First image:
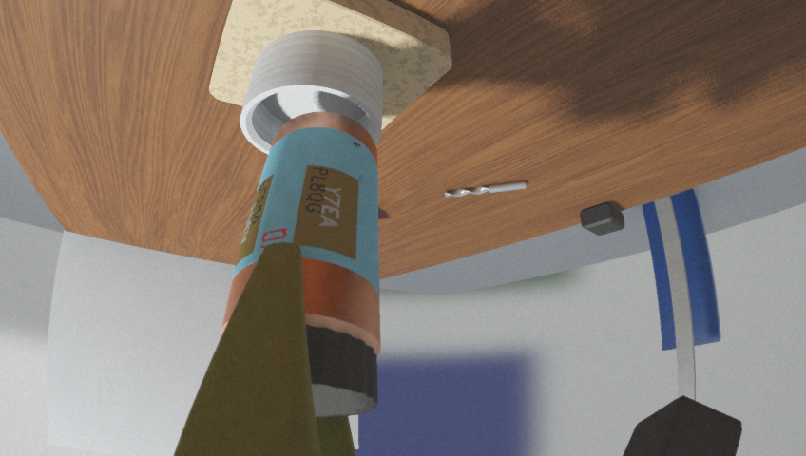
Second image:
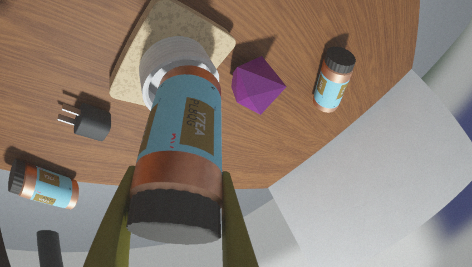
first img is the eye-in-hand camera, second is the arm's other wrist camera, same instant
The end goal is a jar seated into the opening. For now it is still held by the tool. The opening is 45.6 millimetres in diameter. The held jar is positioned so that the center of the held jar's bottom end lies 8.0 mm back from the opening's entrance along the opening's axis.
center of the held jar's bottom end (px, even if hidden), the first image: (324, 153)
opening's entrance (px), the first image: (310, 131)
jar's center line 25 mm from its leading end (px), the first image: (316, 202)
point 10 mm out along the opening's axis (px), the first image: (307, 154)
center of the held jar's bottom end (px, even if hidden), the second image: (190, 90)
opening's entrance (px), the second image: (182, 89)
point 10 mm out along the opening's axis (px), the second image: (185, 99)
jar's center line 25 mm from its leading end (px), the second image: (185, 118)
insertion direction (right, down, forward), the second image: [-0.40, -0.76, 0.51]
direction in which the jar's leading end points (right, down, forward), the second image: [-0.05, -0.76, 0.64]
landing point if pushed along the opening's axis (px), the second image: (186, 82)
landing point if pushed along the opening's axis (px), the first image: (326, 135)
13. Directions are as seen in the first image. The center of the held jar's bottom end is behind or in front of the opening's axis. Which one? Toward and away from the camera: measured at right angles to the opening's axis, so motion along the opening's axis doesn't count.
behind
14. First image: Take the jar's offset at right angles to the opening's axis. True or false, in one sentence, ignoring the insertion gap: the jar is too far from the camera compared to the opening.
True, it is too far from the camera.
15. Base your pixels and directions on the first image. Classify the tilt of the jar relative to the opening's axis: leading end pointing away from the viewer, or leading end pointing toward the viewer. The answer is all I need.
away
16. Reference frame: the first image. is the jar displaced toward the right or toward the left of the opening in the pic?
toward the right
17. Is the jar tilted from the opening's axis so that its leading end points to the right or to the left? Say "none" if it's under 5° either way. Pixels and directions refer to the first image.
none
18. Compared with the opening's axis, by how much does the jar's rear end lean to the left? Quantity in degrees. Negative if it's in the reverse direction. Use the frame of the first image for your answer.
3
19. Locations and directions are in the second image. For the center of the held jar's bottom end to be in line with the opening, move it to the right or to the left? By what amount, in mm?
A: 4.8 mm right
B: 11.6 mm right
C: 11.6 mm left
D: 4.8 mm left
D
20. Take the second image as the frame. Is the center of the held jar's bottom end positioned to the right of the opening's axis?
yes
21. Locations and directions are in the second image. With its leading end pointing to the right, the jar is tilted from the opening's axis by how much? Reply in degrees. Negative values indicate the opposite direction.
20
